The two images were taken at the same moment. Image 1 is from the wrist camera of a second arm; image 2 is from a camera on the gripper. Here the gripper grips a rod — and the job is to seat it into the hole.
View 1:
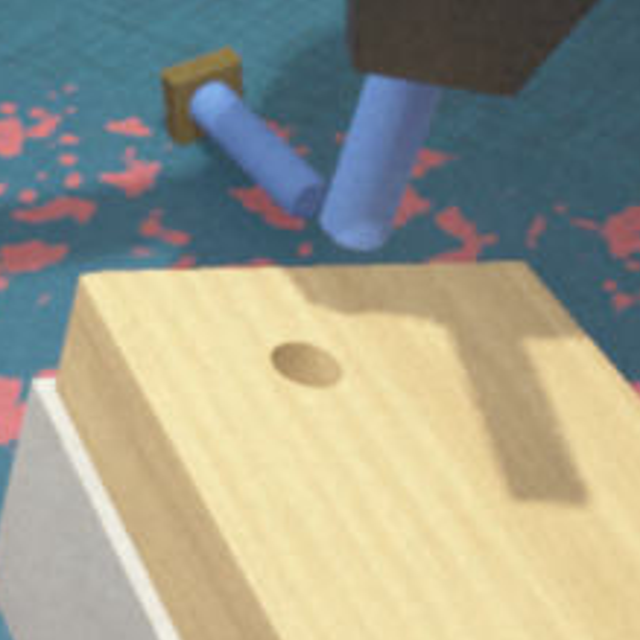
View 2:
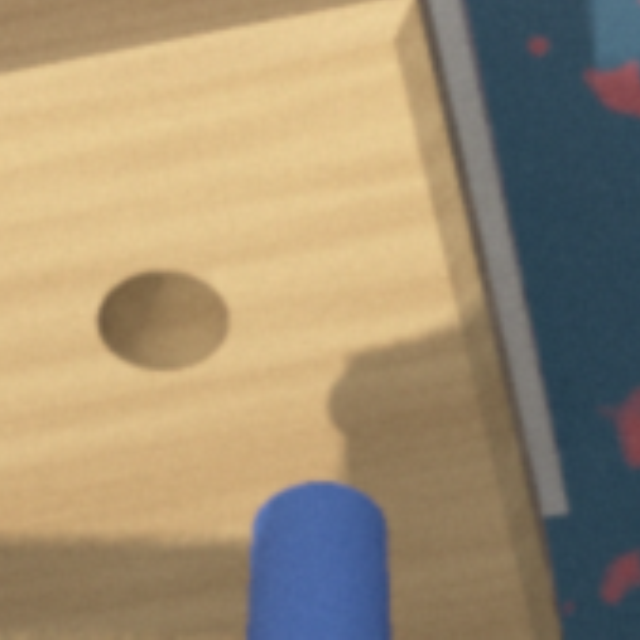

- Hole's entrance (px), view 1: (306, 364)
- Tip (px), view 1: (351, 235)
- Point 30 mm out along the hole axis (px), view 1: (383, 137)
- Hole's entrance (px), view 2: (163, 321)
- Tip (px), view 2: (319, 516)
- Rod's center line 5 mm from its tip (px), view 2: (319, 589)
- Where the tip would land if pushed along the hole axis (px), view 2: (315, 369)
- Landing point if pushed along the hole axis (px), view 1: (324, 316)
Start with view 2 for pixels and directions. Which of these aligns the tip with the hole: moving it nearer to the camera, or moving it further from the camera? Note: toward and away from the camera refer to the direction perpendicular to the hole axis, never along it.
Nearer
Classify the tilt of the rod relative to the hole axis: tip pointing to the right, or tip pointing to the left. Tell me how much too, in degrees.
1 deg right
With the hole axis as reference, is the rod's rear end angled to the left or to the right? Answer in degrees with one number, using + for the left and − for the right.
+1
